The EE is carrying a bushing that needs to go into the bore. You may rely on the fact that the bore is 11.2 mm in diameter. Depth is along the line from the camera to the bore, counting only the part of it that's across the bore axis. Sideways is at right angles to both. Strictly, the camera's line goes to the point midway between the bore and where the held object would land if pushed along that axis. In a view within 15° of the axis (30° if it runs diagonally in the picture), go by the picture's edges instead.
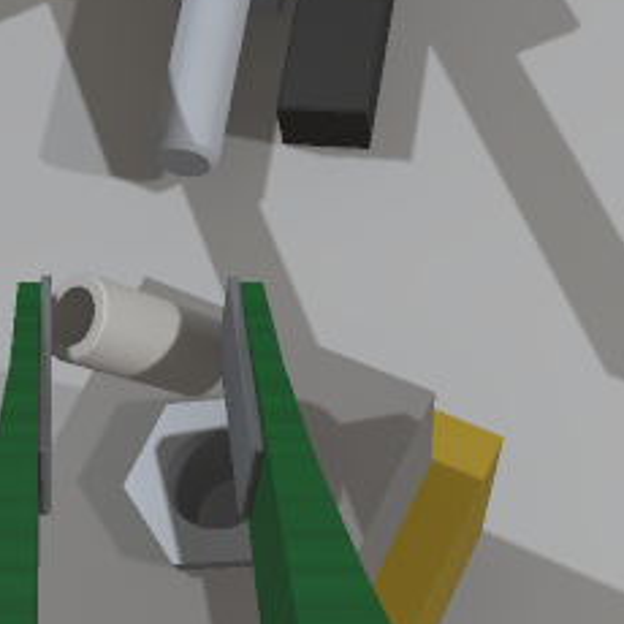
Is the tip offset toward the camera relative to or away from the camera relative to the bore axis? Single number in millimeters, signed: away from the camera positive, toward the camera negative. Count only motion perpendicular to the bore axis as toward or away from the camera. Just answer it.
+9.0
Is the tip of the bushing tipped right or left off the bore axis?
right
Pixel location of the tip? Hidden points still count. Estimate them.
(196, 355)
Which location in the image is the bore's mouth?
(217, 478)
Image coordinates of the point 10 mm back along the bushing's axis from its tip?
(129, 334)
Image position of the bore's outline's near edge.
(240, 524)
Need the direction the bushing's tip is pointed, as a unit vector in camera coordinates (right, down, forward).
[0.74, 0.20, 0.65]
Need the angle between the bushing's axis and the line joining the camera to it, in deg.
43
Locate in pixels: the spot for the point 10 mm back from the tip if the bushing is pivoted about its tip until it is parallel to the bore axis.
(179, 317)
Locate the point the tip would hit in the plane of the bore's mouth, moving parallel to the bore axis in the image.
(214, 393)
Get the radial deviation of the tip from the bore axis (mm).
9.8
